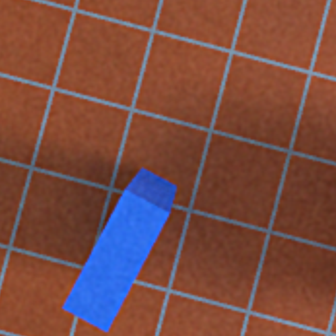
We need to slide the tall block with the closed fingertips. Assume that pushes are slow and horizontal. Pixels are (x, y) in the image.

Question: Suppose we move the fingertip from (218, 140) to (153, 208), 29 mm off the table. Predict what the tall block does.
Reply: It slides along with almost no turn.
